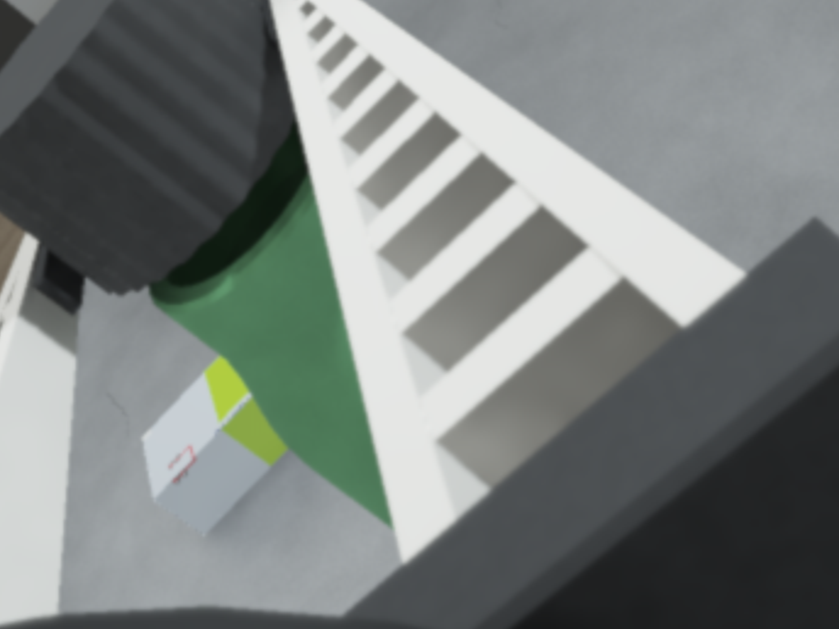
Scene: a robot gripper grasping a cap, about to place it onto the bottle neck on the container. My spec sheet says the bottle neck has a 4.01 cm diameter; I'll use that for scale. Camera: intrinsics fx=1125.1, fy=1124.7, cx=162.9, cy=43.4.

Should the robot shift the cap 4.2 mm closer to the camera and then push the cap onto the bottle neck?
Not yet. Tilt the cap's back end 3° closer to the camera, pivoting on its leading end. Then make that move, and push it straight on.
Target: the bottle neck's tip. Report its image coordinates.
(238, 187)
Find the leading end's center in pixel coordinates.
(202, 160)
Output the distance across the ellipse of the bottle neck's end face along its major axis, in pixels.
274
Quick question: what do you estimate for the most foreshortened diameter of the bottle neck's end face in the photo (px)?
107
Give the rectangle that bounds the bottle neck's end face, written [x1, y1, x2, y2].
[147, 80, 338, 304]
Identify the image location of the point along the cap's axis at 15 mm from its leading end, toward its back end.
(122, 96)
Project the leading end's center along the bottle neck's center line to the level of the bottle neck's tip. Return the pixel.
(228, 182)
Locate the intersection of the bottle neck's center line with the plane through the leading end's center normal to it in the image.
(211, 165)
